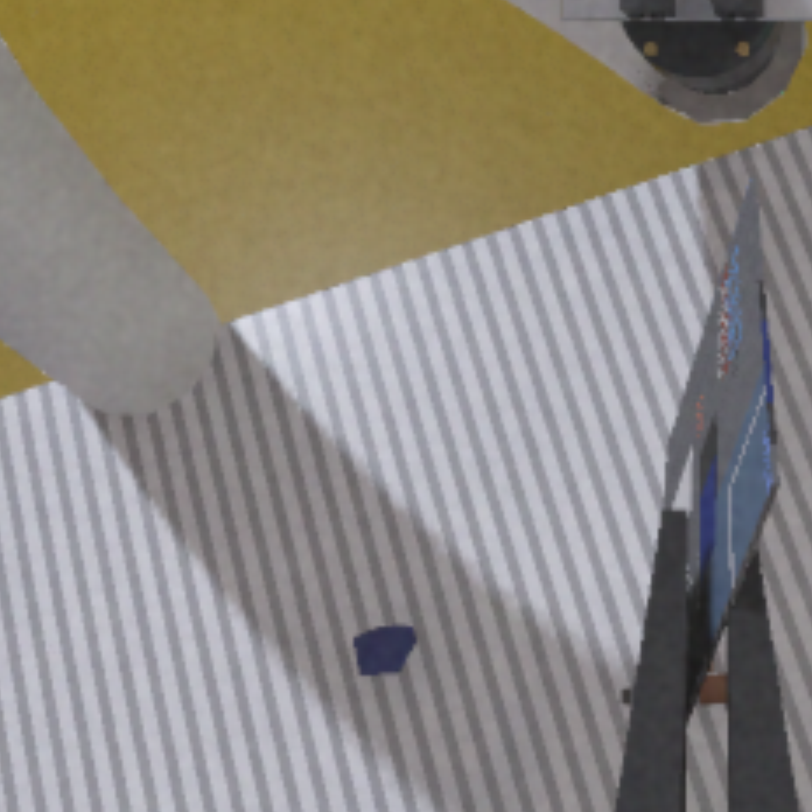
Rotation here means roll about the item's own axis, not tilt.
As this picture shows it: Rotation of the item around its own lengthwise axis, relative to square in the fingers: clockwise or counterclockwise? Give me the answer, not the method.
Clockwise
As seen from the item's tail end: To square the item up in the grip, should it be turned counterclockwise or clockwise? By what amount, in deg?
Counterclockwise, 16°
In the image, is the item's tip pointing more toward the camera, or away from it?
Away
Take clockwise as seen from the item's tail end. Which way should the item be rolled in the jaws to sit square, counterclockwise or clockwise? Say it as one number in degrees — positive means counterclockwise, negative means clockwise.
16
